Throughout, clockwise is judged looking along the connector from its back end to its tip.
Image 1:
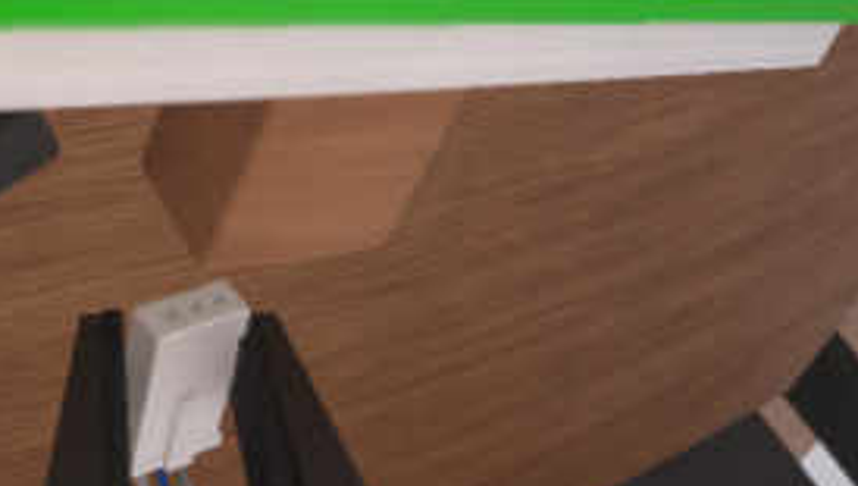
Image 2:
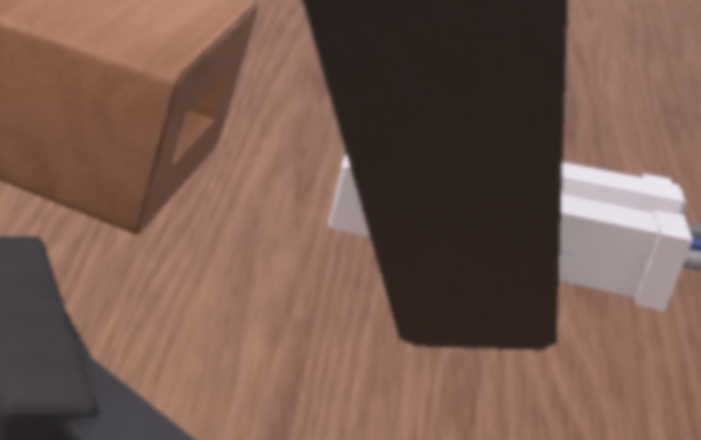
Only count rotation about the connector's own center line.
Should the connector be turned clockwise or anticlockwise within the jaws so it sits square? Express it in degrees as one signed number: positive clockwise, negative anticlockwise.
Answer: -28
